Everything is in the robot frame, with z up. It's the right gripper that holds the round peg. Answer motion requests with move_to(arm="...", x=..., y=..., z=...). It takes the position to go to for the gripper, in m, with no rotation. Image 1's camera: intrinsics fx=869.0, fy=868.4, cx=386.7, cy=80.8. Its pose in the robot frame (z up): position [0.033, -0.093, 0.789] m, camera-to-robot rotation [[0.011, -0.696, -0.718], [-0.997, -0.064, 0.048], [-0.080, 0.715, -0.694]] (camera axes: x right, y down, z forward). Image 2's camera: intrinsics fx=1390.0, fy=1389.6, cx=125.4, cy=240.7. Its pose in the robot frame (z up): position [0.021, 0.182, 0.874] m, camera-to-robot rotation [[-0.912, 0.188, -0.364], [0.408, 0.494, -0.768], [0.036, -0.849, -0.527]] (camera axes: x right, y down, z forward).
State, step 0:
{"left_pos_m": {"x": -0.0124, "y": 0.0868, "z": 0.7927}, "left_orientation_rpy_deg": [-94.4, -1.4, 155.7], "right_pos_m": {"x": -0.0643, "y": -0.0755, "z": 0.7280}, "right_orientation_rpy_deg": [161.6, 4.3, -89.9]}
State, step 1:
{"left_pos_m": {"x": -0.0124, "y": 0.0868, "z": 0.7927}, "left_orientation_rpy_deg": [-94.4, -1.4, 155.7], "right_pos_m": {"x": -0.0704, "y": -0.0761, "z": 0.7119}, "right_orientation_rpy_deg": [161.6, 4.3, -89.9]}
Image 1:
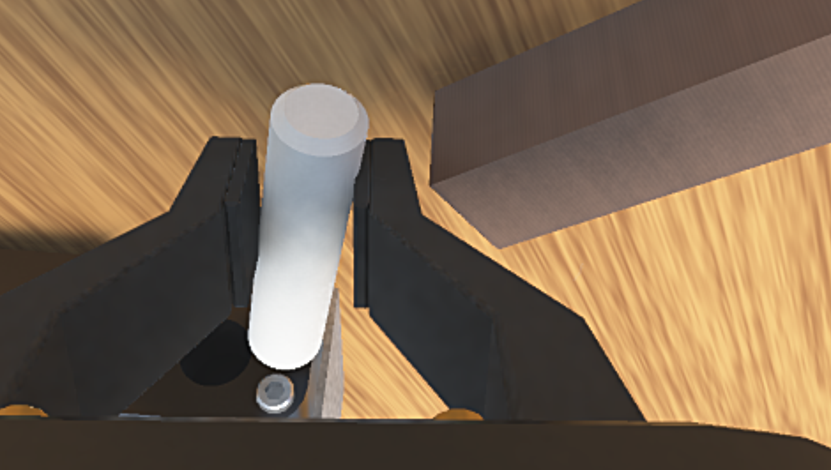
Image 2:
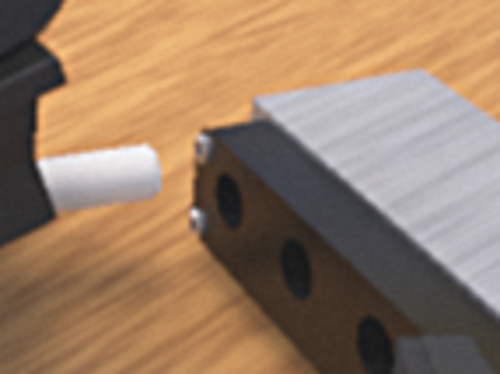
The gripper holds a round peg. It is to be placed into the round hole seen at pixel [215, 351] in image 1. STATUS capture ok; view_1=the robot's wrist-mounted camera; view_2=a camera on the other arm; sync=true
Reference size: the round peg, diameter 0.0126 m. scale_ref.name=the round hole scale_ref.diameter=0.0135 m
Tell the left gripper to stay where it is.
move_to(arm="left", x=-0.0124, y=0.0868, z=0.7927)
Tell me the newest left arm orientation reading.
[-94.4, -1.4, 155.7]
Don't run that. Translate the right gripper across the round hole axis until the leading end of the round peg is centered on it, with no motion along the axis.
move_to(arm="right", x=-0.0704, y=-0.0619, z=0.7093)
